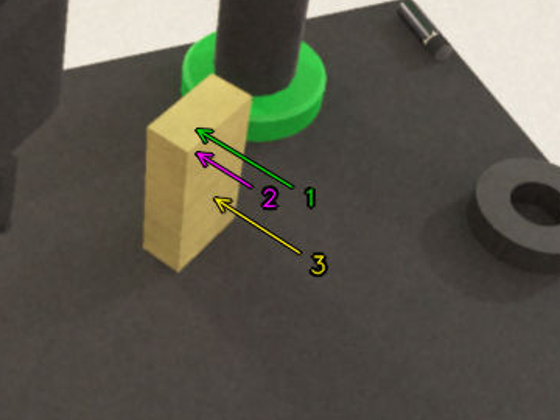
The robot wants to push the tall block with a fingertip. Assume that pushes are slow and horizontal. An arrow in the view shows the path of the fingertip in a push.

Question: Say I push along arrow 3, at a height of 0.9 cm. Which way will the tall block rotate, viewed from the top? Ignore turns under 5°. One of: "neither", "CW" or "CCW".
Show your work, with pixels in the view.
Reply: The push goes from [299, 252] to [216, 199].
In the view, it goes mostly left.
The center of mass is at [194, 176]. Projected to the push's height, it's at [190, 223].
The push's line passes above the center of mass.
Pushing left, above the center of mass, turns it counterclockwise.
Answer: CCW
